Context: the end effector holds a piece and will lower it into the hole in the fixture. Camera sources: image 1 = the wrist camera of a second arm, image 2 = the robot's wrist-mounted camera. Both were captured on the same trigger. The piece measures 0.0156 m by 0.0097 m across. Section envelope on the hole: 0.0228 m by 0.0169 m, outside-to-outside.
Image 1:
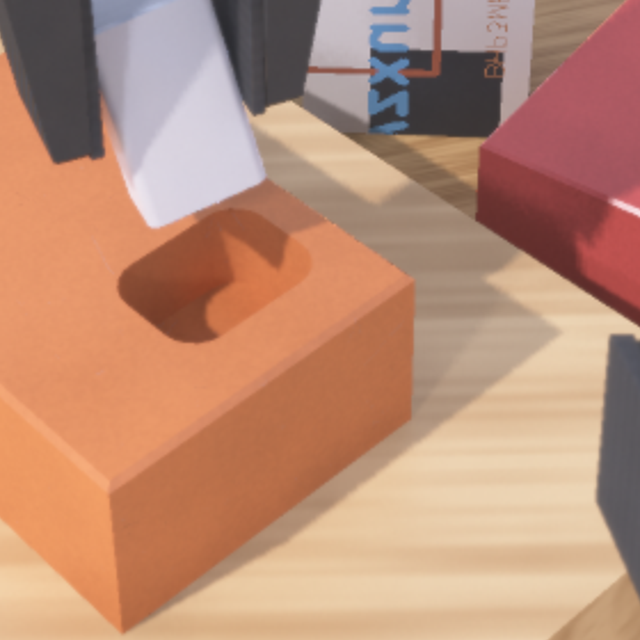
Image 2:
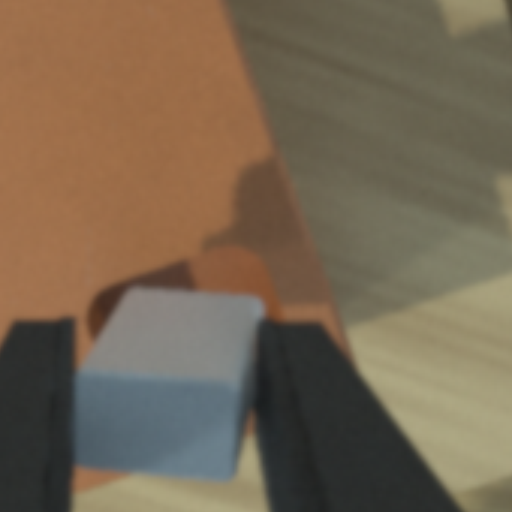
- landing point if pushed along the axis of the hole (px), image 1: (201, 250)
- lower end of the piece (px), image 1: (198, 187)

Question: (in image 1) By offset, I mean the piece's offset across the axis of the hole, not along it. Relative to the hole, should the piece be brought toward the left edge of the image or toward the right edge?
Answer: It should be brought toward the right edge.

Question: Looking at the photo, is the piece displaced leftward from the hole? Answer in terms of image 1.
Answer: Yes
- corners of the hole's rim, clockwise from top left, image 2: (73, 297), (254, 234), (299, 356), (123, 415)
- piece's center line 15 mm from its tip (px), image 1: (165, 89)

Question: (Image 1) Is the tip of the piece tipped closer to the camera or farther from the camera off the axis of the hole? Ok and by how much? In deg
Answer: 5° closer
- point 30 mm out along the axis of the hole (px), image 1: (205, 84)
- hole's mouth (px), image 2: (187, 327)
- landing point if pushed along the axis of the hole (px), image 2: (188, 293)
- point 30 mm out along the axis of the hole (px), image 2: (203, 461)
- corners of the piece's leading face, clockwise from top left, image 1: (132, 193), (240, 145), (266, 180), (154, 230)
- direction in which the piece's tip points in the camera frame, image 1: [0.28, 0.82, 0.49]
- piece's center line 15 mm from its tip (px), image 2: (174, 377)

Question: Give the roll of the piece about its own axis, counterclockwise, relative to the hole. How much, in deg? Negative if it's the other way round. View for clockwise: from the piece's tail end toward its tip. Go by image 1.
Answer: -21

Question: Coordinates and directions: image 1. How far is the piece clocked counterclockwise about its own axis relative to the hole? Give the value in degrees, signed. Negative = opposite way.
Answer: -21
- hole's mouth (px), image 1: (214, 273)
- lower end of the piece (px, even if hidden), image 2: (193, 333)

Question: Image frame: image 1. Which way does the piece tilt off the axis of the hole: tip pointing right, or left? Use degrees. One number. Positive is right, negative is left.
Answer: 13

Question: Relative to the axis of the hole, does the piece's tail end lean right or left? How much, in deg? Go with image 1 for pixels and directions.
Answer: 13° left

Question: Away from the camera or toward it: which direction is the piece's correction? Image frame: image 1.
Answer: Toward the camera.

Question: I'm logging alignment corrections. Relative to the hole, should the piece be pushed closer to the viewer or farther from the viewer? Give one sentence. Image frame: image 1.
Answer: It should be pushed closer to the viewer.

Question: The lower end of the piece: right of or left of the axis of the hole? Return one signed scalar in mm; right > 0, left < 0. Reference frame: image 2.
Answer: 0.6
